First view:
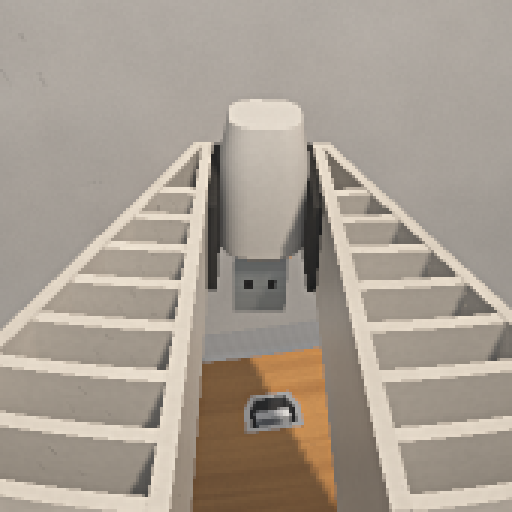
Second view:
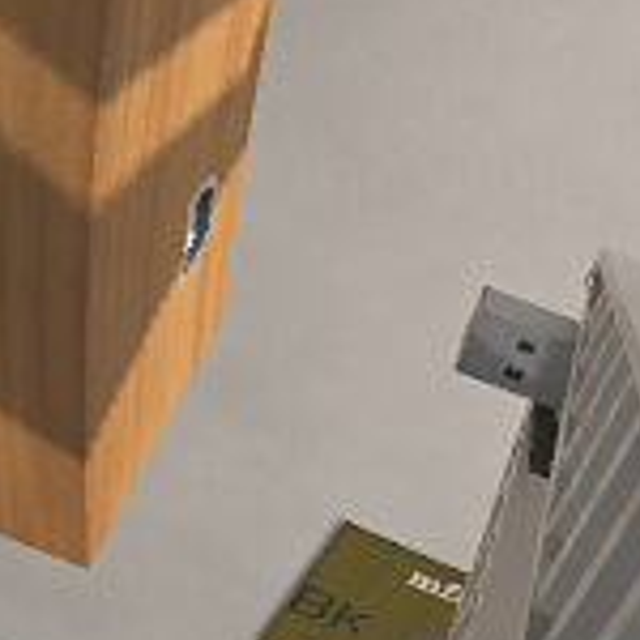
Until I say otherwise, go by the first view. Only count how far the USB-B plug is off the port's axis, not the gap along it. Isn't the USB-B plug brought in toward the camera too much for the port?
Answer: Yes
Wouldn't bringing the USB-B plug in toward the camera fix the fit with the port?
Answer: No
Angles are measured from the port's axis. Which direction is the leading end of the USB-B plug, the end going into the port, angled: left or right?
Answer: left
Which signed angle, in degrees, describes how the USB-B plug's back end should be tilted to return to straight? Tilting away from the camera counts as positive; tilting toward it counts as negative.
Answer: +3°
